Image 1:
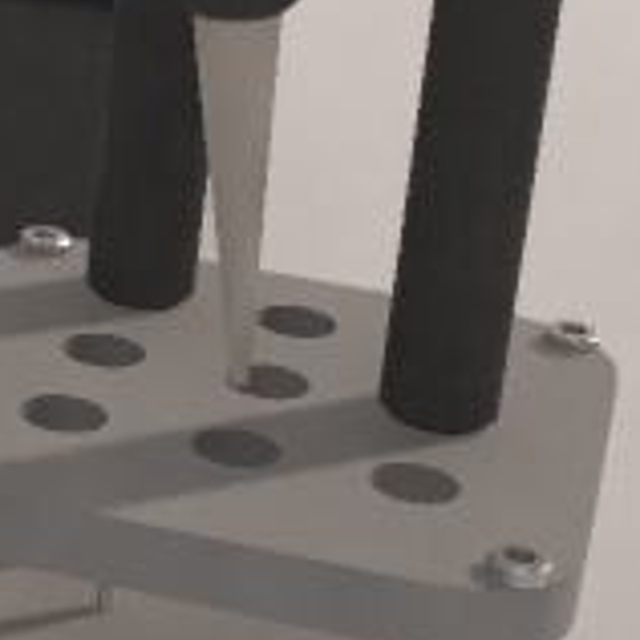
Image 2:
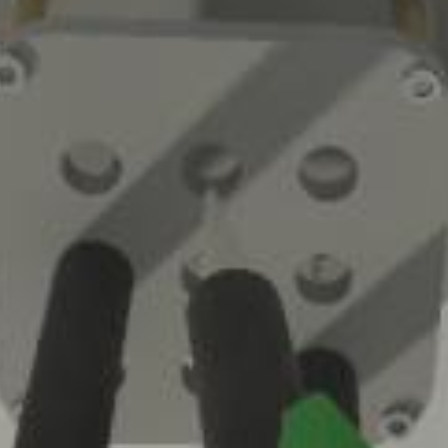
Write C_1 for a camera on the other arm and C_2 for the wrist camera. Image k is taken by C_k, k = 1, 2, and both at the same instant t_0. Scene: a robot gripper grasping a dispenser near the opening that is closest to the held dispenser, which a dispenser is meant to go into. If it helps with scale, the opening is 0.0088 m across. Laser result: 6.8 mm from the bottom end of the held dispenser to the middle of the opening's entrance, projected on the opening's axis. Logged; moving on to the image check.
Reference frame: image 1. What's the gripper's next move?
Swing the dispenser's tail end 7° to the right and 4° further from the camera, pivoting on its leading end. Shift the dispenser 0.5 mm nearer to the camera. Then guide it straight in.

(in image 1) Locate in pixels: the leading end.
(240, 381)

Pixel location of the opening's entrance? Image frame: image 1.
(235, 447)

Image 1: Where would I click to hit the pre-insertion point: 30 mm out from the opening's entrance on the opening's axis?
(270, 160)

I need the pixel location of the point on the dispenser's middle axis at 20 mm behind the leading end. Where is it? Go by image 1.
(238, 193)

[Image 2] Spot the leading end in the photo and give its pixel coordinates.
(211, 194)

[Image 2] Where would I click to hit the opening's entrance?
(210, 170)

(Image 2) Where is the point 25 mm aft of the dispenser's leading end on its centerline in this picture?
(225, 264)

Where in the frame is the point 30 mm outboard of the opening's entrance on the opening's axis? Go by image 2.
(202, 268)

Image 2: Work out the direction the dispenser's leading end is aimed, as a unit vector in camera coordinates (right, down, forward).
[-0.13, -0.46, 0.88]

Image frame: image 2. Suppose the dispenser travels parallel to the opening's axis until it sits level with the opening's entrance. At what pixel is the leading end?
(213, 173)

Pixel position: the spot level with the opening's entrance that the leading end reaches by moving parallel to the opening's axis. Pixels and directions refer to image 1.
(232, 445)
